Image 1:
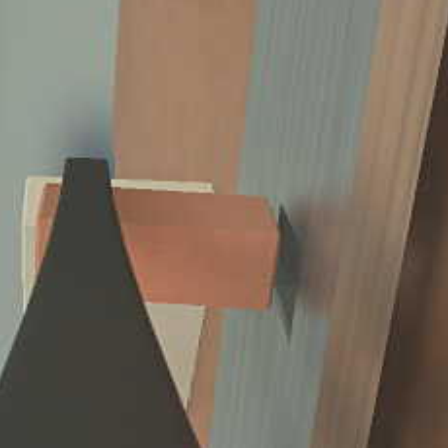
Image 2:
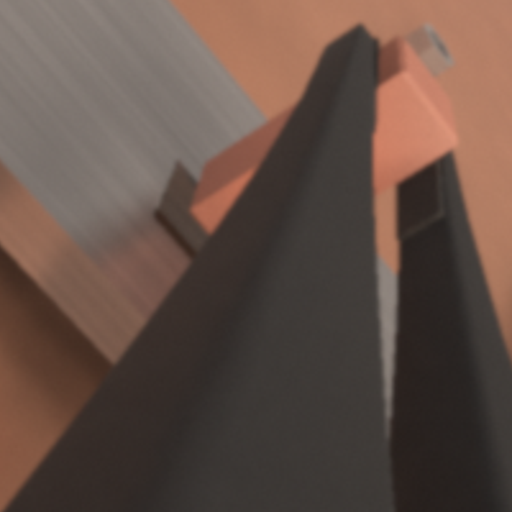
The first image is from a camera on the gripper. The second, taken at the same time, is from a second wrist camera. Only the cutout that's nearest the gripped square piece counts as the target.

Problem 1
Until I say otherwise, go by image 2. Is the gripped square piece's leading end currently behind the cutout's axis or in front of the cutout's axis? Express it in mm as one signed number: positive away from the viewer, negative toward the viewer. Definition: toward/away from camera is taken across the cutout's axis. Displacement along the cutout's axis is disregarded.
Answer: 2
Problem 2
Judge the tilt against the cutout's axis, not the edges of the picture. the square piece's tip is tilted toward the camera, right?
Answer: yes
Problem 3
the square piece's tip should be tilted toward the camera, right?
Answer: no
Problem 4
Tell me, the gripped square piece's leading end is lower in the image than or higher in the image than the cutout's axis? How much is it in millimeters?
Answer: 1 mm lower
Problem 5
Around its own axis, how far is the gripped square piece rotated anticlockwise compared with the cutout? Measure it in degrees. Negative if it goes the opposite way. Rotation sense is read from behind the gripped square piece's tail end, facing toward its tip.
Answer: 1.6
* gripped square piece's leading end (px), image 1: (270, 252)
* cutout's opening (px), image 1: (285, 269)
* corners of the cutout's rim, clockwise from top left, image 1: (281, 206), (301, 252), (289, 336), (270, 285)
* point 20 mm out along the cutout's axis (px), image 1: (139, 263)
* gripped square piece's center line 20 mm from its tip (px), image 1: (126, 242)
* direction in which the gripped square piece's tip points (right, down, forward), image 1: [1.00, 0.06, -0.05]
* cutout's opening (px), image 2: (200, 225)
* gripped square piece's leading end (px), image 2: (222, 219)
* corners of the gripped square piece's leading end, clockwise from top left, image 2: (203, 170), (251, 226), (242, 272), (190, 212)
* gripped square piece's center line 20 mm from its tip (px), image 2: (348, 138)
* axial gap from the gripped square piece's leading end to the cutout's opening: 2 mm
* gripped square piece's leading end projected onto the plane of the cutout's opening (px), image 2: (211, 227)
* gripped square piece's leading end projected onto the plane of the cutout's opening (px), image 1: (283, 252)
